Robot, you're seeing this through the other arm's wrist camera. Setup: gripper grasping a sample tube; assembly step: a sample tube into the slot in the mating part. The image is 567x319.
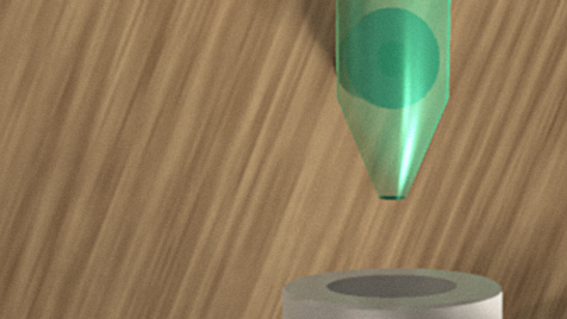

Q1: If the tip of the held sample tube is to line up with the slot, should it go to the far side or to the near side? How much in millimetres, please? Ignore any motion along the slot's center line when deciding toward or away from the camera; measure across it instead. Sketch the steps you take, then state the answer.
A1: Tip at (392, 197), slot at (392, 285)
Gap along the axis ≈ 10.4 mm
Pushed straight in, it lands at (392, 275)
Its miss has a component of 9.6 px to the far side
Scale that way ≈ 1.32 px/mm
Offset = 9.6 / 1.32 = 7.3 mm
Answer: 7.3 mm to the near side
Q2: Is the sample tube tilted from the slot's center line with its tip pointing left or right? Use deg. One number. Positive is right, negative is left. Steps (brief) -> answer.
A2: Tip at (392, 197)
20 mm back along its center line: (392, 40)
If it were straight, that would be at (391, 40)
The difference has a component of 1.7 px right
At about 7.87 px/mm, that's 1.7 / 7.87 = 0.2 mm
Its tail end leans asin(0.2 / 20) = 1° that way, so its tip points left
Answer: -1
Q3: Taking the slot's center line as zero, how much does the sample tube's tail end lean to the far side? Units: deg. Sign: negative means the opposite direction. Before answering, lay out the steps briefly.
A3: If it were straight, the sample tube would be seen about 84° from end-on
It's seen about 80° from end-on
Its tail end leans 84 - 80 = 4° to the near side, so its tip points to the far side
Answer: -4
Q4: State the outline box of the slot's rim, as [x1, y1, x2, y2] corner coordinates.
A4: [326, 274, 457, 297]
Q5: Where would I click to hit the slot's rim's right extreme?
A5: (457, 285)
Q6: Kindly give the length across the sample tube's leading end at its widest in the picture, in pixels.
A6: 27
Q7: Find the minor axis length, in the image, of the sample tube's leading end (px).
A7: 5
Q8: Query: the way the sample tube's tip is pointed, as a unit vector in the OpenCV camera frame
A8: [0.00, 0.95, 0.30]
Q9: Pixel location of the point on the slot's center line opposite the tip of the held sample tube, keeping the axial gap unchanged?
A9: (391, 203)
